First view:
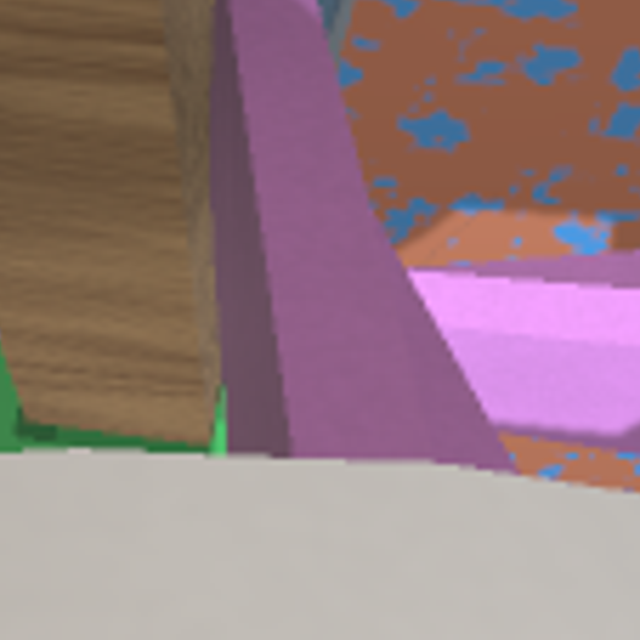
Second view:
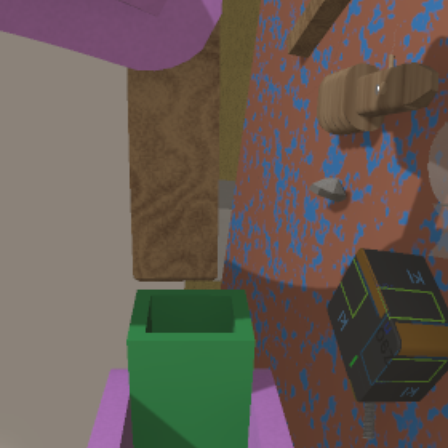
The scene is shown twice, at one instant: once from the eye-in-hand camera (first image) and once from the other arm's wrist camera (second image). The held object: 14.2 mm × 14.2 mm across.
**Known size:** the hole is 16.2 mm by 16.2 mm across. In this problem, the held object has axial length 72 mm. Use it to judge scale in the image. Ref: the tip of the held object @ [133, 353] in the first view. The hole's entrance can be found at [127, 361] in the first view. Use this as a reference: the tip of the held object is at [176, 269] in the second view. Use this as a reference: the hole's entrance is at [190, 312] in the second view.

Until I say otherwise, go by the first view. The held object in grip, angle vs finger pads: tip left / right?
right
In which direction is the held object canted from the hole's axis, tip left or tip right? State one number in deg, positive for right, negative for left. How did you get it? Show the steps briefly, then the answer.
Tip at [133, 353]
50 mm back along its center line: [73, 32]
If it were straight, that would be at [118, 33]
The difference has a component of 44.6 px left
At about 17.63 px/mm, that's 44.6 / 17.63 = 2.5 mm
Its rear end leans asin(2.5 / 50) = 3° that way, so its tip points right
So: 3
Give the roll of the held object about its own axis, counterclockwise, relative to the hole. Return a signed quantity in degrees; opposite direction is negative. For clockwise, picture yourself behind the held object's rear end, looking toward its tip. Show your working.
Across its tip, its midline runs from [56, 343] to [211, 363]
Matched to the hole, that would run from [56, 342] to [211, 363]
So it's rolled about 0°
So: 0
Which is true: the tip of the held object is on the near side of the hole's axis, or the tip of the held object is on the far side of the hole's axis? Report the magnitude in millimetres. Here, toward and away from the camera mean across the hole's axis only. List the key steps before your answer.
The first view: tip at [133, 353], hole at [127, 361]
The second view: tip at [176, 269], hole at [190, 312]
Let g be the gap along the axis, d the offset away from the first view's camera, and s the offset to the right in the first view
s ≈ 0.5 mm
In the first view it looks 0.6 mm out along the axis: 0.36 g + 0.93 d = 0.6
In the second view it looks 7.8 mm out along the axis: 0.9 g + 0.09 d - 0.42 s = 7.8
Solving: g = 9.2 mm, d = -2.9 mm
So: 2.9 mm to the near side
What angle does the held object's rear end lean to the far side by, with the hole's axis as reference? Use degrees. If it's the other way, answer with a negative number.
0
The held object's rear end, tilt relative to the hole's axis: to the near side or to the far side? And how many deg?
0°
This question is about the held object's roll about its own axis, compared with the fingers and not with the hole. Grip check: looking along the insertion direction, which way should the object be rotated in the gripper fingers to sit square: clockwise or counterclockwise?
Counterclockwise
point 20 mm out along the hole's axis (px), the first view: [122, 264]
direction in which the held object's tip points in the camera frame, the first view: [0.09, 0.53, 0.84]
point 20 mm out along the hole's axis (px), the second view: [191, 210]
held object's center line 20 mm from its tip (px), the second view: [174, 160]
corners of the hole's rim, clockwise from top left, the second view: [150, 295], [231, 295], [236, 332], [145, 332]
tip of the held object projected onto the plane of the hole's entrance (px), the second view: [176, 315]
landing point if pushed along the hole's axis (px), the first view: [135, 393]
